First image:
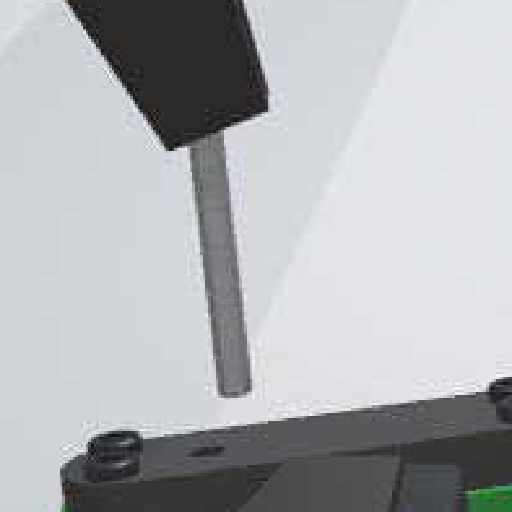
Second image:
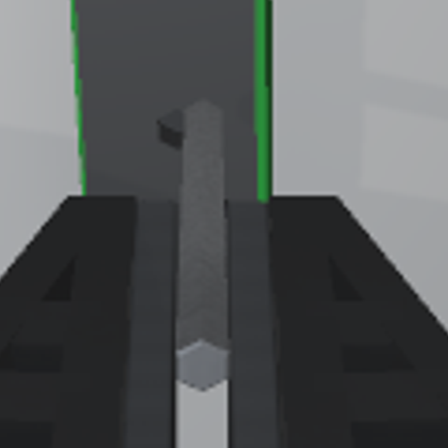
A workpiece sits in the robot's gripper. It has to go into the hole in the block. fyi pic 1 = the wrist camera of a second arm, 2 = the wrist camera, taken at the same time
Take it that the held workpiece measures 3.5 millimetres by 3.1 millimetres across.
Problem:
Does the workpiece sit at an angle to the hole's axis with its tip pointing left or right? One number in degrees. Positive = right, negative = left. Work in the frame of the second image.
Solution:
0
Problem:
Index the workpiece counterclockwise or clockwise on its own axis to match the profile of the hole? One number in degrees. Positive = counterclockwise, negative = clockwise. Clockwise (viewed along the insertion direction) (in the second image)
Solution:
1
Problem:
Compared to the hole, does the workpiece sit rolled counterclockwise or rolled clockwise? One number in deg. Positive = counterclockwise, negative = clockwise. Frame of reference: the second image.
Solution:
-1
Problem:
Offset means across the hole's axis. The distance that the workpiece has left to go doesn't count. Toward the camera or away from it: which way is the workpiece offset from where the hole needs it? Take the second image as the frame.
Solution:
Toward
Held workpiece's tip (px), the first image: (235, 394)
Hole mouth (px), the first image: (208, 451)
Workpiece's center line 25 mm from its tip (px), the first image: (208, 159)
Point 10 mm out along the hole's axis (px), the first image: (196, 360)
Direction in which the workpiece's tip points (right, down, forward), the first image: [0.08, 0.98, 0.16]
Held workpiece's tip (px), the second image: (203, 117)
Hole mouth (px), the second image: (177, 129)
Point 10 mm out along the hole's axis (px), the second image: (174, 174)
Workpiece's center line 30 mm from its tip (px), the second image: (202, 290)
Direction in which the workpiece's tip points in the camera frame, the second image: [0.00, -0.28, 0.96]
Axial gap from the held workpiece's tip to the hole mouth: 6.5 mm
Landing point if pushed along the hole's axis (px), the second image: (203, 91)
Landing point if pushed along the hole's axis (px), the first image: (242, 453)
